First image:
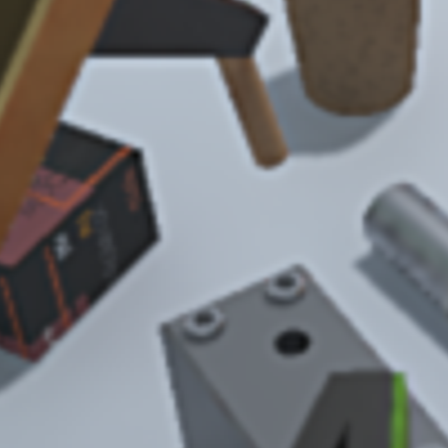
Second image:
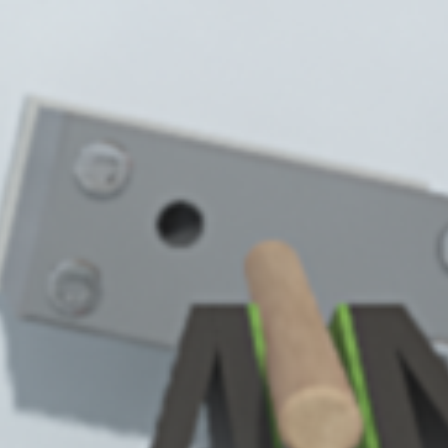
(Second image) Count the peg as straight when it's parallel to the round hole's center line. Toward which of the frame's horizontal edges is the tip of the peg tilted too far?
Toward the top edge
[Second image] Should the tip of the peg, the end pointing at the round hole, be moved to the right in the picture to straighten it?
No
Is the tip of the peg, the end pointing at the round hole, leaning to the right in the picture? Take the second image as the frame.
Yes
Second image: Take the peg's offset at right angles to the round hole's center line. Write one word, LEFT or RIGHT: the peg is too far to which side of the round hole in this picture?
RIGHT
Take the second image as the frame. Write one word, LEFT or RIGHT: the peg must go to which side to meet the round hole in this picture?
LEFT
